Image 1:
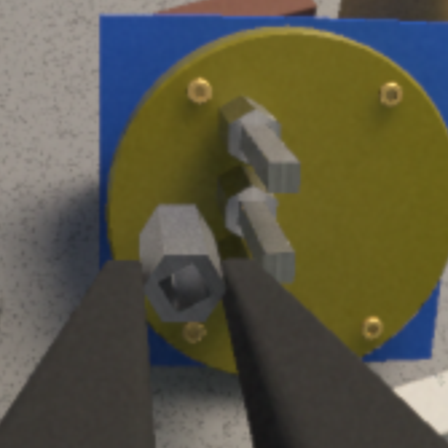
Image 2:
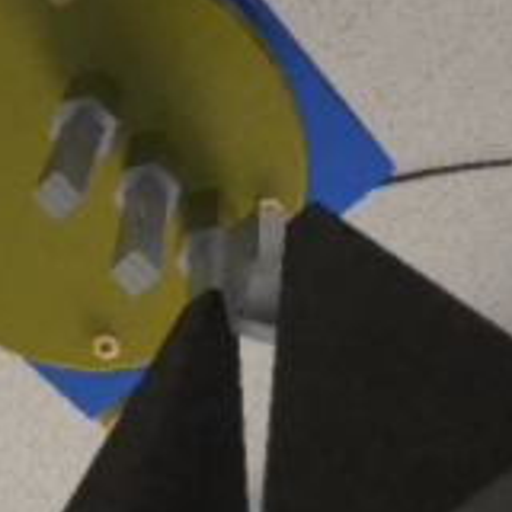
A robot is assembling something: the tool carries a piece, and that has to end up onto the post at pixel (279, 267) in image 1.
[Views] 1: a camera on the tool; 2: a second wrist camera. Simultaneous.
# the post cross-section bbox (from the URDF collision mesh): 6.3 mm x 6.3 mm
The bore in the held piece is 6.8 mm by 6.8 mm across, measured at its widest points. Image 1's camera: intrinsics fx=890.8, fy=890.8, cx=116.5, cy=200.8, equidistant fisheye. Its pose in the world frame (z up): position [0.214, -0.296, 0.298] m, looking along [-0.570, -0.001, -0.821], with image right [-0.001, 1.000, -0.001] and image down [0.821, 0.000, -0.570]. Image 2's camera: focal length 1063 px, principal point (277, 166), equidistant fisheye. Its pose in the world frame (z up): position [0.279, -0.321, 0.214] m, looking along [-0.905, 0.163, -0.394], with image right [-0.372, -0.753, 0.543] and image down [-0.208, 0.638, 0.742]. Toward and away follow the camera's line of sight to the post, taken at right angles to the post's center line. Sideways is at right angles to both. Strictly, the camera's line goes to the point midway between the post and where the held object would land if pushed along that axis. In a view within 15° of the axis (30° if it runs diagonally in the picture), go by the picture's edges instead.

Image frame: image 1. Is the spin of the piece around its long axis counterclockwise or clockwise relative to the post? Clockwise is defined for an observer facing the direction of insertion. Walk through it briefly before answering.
Across its leading end, its midline runs from (147, 250) to (204, 220)
Matched to the post, that would run from (143, 235) to (208, 235)
So it's rolled about 30° counterclockwise
Answer: Counterclockwise
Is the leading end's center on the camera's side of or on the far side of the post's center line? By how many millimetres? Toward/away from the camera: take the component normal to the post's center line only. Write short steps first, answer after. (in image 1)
Image 1: leading end at (176, 235), post at (279, 267)
Image 2: leading end at (268, 245), post at (134, 273)
Let g be the gap along the axis, d the offset away from image 1's camera, and s the offset to the right in image 1
s ≈ -16.7 mm
In image 1 it looks -14.4 mm out along the axis: 0.38 g + 0.92 d + 0.11 s = -14.4
In image 2 it looks -7.6 mm out along the axis: 0.41 g - 0.27 d + 0.87 s = -7.6
Solving: g = 6.2 mm, d = -16.2 mm
Answer: Camera's side, 16.2 mm
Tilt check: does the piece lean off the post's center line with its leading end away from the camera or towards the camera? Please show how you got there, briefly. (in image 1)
If it were straight, the piece would be seen about 18° from end-on
It's seen about 22° from end-on
Its back end leans 22 - 18 = 4° away from the camera, so its leading end points towards the camera
Answer: Towards
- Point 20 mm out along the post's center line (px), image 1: (298, 304)
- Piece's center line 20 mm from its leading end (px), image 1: (183, 279)
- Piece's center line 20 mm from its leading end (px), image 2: (269, 292)
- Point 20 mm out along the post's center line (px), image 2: (127, 327)
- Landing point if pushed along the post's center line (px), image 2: (266, 230)
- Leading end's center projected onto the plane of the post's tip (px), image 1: (174, 225)
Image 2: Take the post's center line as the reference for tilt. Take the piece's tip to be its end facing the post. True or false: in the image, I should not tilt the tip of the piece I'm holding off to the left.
False
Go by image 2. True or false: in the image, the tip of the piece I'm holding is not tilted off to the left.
True
